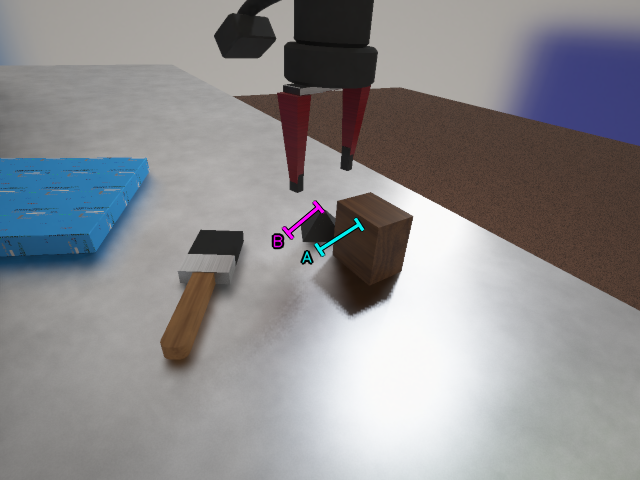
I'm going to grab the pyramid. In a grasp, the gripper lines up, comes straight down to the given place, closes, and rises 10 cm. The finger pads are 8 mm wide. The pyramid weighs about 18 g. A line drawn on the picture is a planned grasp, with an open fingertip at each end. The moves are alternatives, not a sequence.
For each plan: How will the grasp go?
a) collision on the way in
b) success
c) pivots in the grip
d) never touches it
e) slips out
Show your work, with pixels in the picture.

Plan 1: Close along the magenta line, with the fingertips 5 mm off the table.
Open fingertips: [288, 232] and [318, 207]
Way in: clear.
The fingers overlap it by 4 mm from their tips.
They meet a corner or a slope.
That's too steep for friction to hold.
Answer: e

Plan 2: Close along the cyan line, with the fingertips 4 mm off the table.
Open fingertips: [319, 249] and [359, 224]
Way in: clear.
The fingers overlap it by 5 mm from their tips.
They meet a corner or a slope.
That's too steep for friction to hold.
Answer: e
